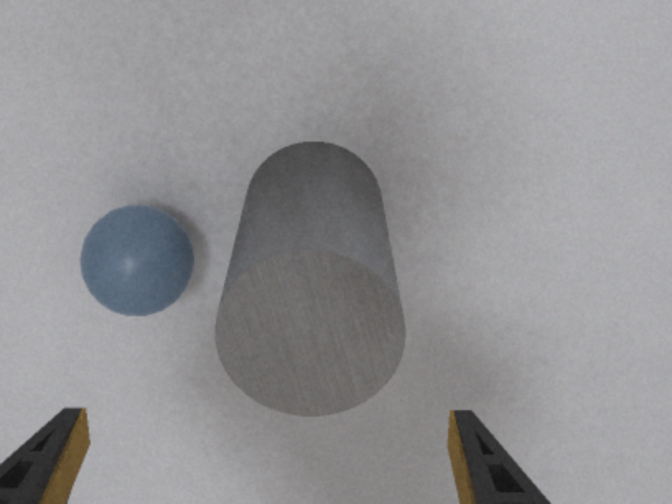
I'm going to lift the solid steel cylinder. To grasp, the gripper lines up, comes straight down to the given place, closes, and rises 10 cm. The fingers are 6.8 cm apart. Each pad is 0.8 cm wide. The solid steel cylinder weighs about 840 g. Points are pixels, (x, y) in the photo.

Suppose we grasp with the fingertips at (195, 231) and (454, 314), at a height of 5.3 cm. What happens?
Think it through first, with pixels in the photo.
Way in: clear.
The fingers overlap it by 2.5 cm from their tips.
Width at the pads: 4.1 cm
Once gripped, the pads press on it head-on.
Weight: about 840 g
Center of mass: (312, 261), 0.4 cm horizontally from the middle of where it's gripped
The pads can hold that.
Answer: It's held firmly, and lifts cleanly.
